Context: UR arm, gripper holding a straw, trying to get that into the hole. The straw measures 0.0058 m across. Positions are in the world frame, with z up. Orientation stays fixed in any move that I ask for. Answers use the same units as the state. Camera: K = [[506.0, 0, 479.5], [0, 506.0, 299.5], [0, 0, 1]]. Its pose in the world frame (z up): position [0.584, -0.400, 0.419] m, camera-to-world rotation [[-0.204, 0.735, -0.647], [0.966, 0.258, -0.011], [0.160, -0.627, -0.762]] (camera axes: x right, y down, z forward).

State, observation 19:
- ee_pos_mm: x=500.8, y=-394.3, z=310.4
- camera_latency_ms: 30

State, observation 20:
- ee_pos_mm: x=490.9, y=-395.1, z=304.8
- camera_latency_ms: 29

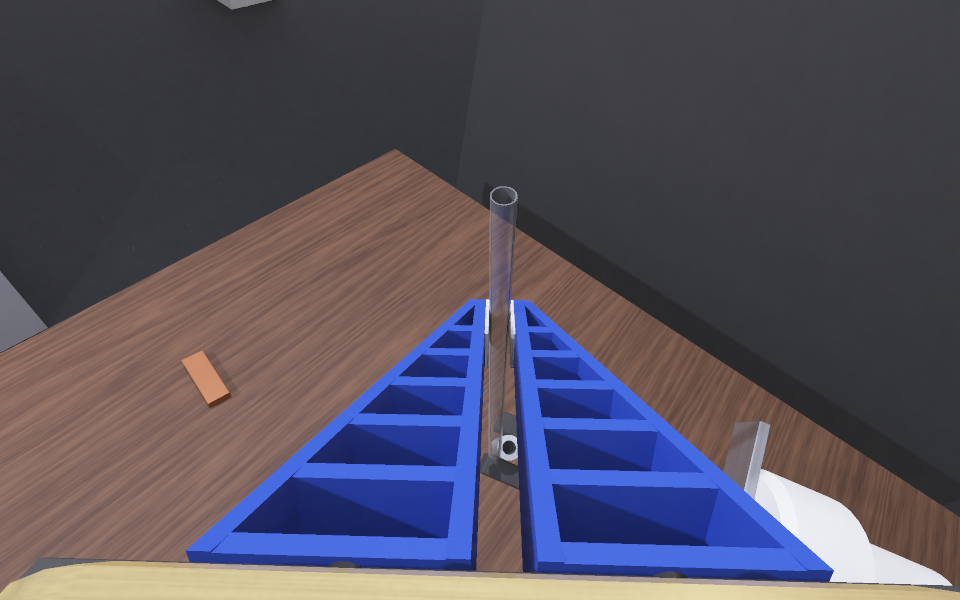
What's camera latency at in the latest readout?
29 ms
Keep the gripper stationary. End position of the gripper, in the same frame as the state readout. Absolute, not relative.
x=490.9, y=-395.1, z=304.8
